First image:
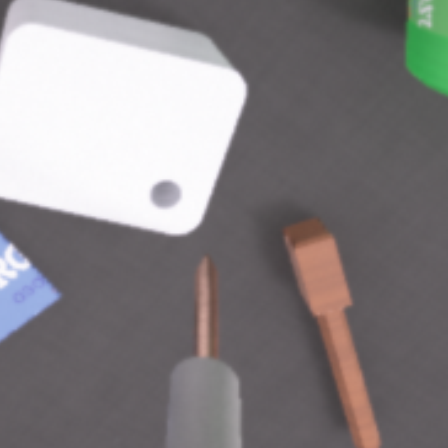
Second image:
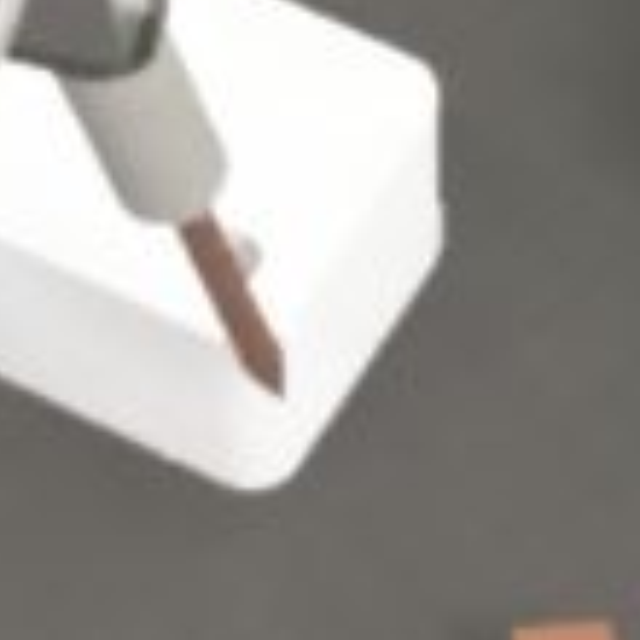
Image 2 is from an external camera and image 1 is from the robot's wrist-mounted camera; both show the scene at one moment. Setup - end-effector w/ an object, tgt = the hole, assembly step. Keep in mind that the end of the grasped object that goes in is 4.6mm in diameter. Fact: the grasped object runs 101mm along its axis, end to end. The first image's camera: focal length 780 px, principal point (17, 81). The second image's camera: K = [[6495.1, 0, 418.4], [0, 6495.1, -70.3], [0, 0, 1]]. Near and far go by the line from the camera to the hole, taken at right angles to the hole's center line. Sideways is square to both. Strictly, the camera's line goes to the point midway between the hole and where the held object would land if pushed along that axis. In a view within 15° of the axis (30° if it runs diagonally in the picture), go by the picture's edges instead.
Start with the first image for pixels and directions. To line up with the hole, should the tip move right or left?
Left
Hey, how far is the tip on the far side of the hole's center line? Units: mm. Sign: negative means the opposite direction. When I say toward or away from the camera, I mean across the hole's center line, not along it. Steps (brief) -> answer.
The first image: tip at (207, 254), hole at (165, 194)
The second image: tip at (281, 398), hole at (227, 257)
Let g be the gap along the axis, d the offset away from the first image's camera, and s the offset to the right in the first image
s ≈ 3.7 mm
In the first image it looks 15.5 mm out along the axis: 0.49 g + 0.87 d - 0.02 s = 15.5
In the second image it looks -14.4 mm out along the axis: 0.56 g - 0.83 d + 0.04 s = -14.4
Solving: g = 0.3 mm, d = 17.7 mm
=> 17.7
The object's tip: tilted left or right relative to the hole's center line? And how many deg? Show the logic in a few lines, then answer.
Tip at (207, 254)
50 mm back along its center line: (203, 426)
If it were straight, that would be at (275, 418)
The difference has a component of 70.3 px left
At about 6.04 px/mm, that's 70.3 / 6.04 = 11.6 mm
Its tail end leans asin(11.6 / 50) = 13° that way, so its tip points right
=> Right, 13 deg
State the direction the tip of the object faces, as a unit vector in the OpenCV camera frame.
[0.23, -0.38, 0.90]
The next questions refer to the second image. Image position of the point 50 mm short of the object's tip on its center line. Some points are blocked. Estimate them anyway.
(142, 116)
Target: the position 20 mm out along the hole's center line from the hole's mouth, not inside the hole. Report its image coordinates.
(220, 144)
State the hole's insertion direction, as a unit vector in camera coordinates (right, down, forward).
[0.01, 0.60, 0.80]
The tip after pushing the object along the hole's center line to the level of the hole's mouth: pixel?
(281, 399)
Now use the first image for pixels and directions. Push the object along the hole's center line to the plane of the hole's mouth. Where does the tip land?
(207, 254)
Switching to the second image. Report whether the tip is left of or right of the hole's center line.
Right
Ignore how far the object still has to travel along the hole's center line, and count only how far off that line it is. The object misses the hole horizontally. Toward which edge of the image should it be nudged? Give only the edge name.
left
